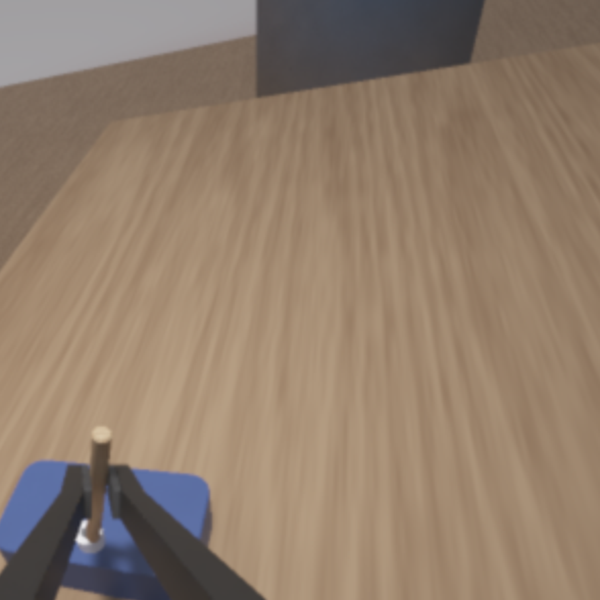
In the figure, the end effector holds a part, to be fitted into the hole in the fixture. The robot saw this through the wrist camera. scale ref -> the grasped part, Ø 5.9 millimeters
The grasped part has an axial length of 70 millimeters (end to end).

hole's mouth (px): (88, 532)
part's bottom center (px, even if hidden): (92, 536)
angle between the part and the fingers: 50 deg
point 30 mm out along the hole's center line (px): (70, 484)
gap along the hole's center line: 2.0 mm
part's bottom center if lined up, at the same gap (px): (87, 529)
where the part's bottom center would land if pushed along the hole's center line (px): (94, 539)
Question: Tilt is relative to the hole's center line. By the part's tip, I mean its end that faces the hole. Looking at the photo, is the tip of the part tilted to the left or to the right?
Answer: To the left.
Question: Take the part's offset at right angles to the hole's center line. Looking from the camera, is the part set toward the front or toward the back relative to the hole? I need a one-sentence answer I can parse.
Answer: It is set toward the front.
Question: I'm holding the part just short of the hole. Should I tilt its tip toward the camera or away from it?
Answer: Toward the camera.
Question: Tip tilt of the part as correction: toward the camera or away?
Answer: As correction, the tip should be tilted 13° toward the camera.
